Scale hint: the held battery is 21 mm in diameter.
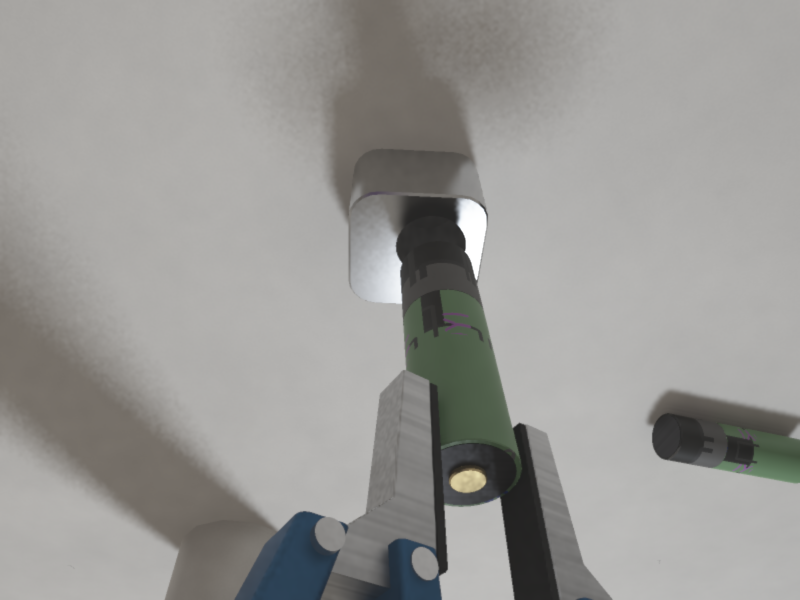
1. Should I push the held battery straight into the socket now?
Not yet. Tilt the held battery's tail end 2° away from the viewer, pivoting on its tip. Move the held battery 0.9 mm to the left and 0.6 mm toward the viewer. Then push it straight in.
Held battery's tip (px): x=436, y=271
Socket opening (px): x=431, y=246
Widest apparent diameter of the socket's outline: 71 px
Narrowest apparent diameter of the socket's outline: 59 px
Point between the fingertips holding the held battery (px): x=466, y=415
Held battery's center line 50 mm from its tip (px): x=455, y=399
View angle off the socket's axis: 34°
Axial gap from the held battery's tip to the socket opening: 12.0 mm
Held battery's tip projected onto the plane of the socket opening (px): x=434, y=248
